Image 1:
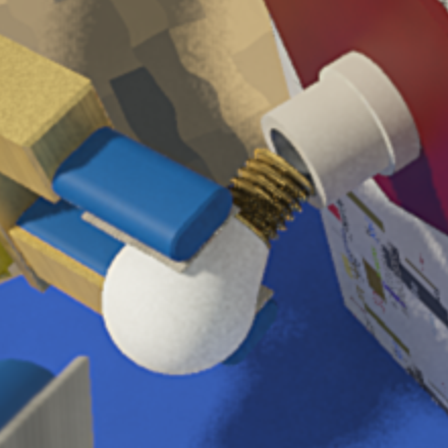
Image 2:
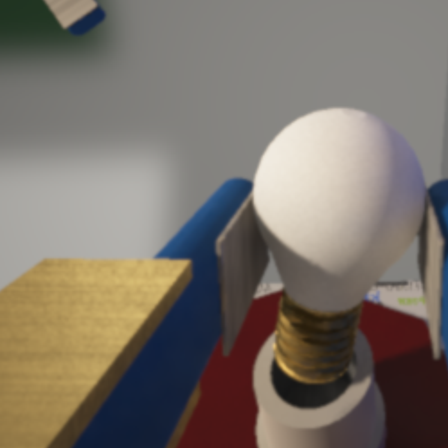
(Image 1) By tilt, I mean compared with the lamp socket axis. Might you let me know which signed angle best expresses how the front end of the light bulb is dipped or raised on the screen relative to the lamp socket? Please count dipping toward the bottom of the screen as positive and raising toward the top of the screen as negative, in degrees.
-17.7°
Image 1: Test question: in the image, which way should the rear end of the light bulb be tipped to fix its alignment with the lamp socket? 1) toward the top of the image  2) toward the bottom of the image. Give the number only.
1
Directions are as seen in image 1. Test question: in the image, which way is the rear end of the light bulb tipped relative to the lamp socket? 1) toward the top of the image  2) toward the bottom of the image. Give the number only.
2
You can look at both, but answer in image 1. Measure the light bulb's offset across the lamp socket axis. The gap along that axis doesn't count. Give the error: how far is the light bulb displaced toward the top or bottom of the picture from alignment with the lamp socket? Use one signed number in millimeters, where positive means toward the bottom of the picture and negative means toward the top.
+1 mm
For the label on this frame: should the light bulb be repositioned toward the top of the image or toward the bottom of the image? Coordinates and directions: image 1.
Top
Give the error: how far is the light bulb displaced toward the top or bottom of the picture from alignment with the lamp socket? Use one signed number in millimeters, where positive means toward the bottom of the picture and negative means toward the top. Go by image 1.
+1 mm
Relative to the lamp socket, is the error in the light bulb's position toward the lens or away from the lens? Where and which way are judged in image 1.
Toward the lens
